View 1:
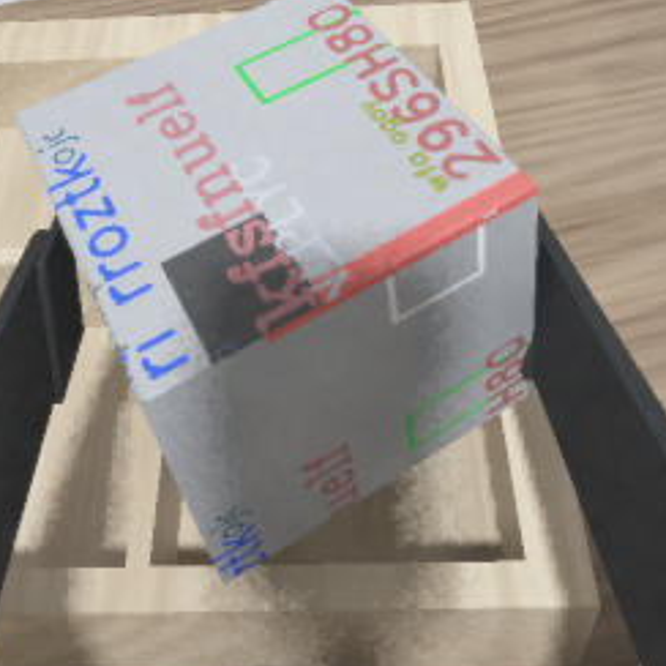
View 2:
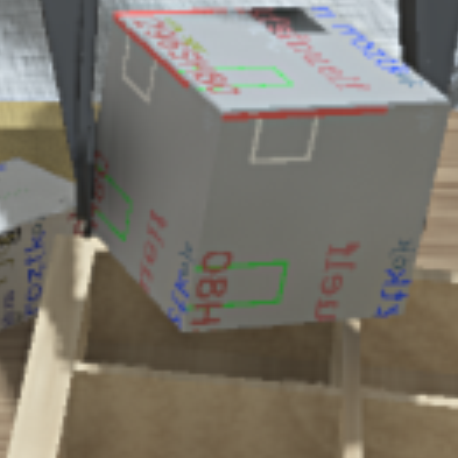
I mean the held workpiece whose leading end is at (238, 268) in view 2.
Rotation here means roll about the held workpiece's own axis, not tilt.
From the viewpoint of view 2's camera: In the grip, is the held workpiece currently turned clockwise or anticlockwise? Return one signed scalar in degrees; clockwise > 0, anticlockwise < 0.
-25.7
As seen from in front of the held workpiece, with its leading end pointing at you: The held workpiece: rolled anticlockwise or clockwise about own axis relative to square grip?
clockwise
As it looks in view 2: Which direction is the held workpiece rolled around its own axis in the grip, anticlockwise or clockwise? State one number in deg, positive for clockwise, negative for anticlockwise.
-25.7
